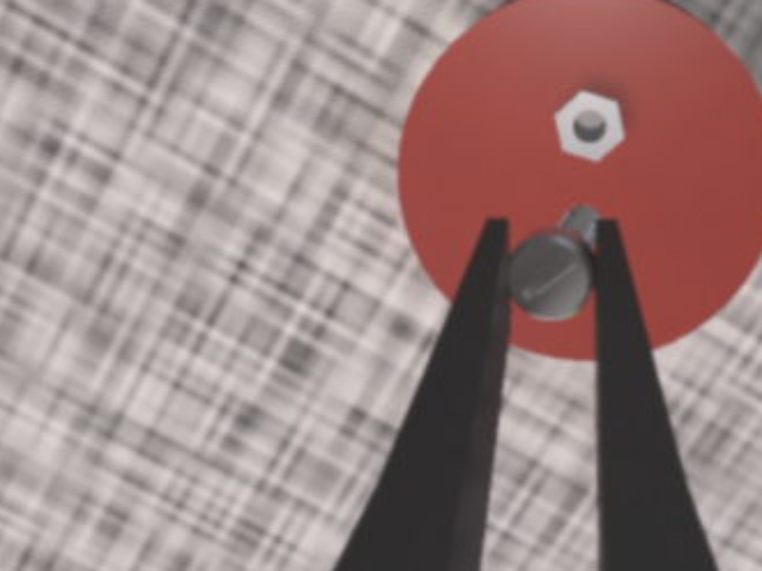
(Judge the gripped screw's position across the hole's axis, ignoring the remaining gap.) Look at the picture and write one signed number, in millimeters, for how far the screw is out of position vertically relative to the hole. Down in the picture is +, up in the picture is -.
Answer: +6 mm

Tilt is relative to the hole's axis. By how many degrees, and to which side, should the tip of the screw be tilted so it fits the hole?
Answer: 8° to the left

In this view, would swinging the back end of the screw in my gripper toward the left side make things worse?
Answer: Yes
